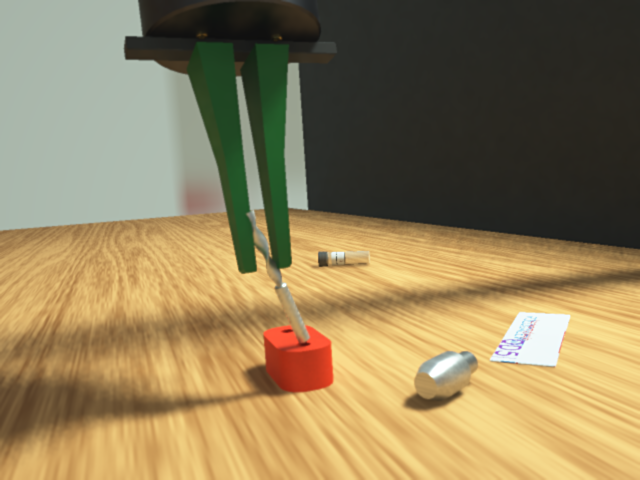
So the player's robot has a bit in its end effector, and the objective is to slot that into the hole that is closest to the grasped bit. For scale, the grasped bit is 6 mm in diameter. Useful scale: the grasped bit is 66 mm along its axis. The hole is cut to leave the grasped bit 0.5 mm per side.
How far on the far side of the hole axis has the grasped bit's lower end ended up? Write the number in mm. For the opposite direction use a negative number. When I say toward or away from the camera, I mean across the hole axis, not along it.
-2

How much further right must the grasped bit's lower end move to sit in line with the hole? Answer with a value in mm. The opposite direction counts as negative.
-1

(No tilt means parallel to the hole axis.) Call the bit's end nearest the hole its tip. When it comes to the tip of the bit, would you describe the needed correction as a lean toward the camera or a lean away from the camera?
Toward

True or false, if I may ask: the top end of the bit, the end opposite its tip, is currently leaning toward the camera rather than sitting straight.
True

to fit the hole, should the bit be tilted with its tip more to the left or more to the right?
left
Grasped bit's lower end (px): (304, 340)
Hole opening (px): (303, 344)
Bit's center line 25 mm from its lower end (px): (283, 294)
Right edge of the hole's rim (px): (310, 343)
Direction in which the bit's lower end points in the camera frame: [0.37, 0.89, 0.26]
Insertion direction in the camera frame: [0.06, 0.99, 0.11]
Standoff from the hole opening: 2 mm
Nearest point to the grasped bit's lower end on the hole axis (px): (303, 339)
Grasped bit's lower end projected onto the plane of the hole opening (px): (304, 345)
